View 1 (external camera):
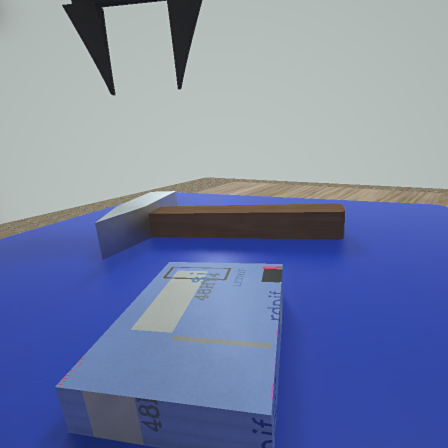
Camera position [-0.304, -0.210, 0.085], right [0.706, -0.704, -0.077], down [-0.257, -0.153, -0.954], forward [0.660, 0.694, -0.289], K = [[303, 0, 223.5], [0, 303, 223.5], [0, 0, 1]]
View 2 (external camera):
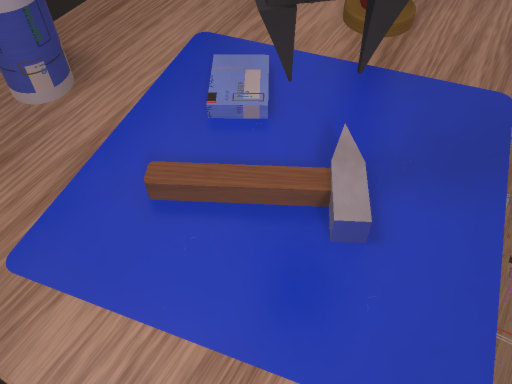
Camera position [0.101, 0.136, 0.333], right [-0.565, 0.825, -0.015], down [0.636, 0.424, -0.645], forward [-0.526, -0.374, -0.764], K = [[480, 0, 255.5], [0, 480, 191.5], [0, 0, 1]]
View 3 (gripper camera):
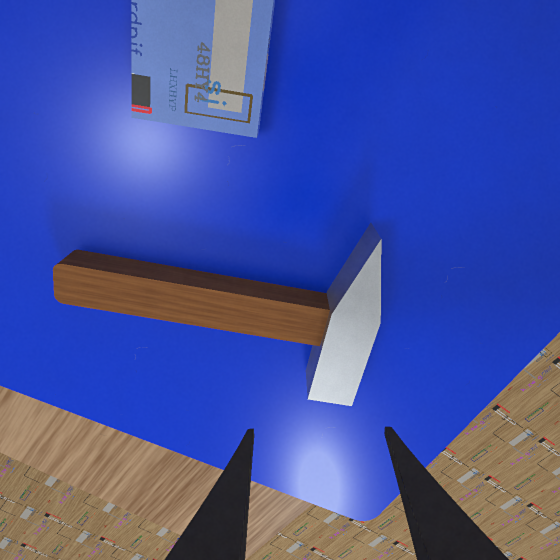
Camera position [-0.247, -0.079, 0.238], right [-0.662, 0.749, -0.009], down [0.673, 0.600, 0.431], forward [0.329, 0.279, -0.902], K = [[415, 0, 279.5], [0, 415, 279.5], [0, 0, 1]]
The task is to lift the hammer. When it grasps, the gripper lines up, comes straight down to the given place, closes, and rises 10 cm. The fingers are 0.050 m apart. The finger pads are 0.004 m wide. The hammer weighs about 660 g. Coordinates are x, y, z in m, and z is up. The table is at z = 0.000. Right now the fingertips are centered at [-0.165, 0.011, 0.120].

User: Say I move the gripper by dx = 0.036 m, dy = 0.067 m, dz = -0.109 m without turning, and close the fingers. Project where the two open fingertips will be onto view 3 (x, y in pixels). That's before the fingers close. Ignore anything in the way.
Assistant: [305, 389] and [377, 388]

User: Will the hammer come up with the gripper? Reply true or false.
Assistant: false

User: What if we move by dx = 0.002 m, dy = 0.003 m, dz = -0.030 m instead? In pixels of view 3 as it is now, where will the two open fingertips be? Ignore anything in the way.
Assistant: [260, 388] and [371, 386]

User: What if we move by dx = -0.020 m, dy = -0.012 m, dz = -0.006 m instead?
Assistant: [264, 375] and [398, 372]

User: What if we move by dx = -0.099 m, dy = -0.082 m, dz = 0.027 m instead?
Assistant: [247, 43] and [508, 33]

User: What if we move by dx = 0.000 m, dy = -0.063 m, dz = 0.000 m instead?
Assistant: [112, 339] and [257, 336]
